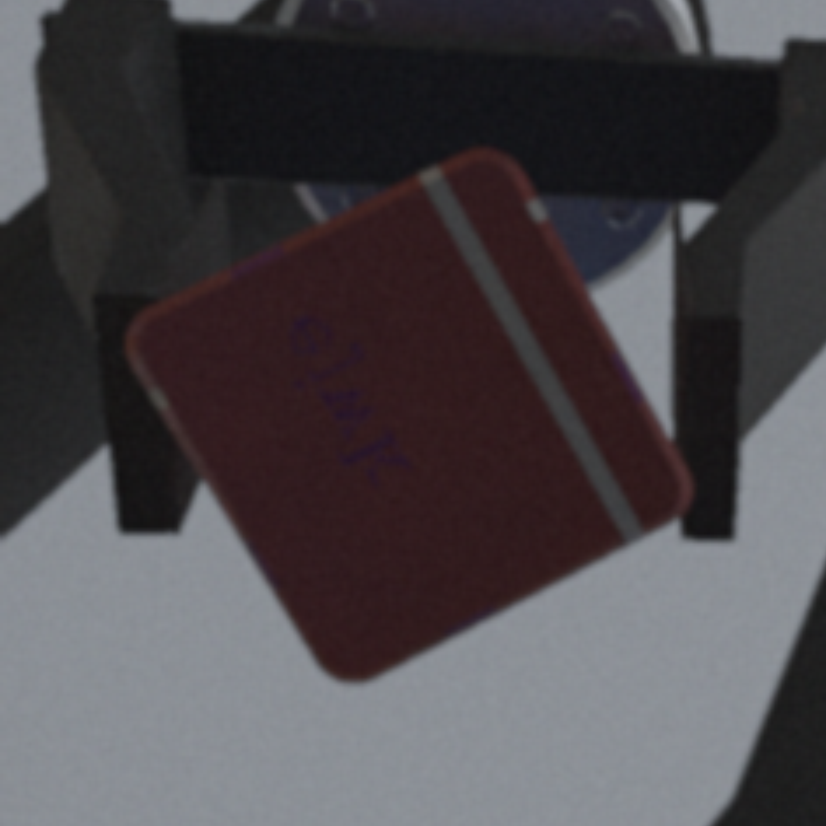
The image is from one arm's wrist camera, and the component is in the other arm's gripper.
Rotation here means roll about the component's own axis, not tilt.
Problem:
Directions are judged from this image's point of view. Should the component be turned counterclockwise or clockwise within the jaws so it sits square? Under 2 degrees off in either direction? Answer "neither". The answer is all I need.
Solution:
clockwise
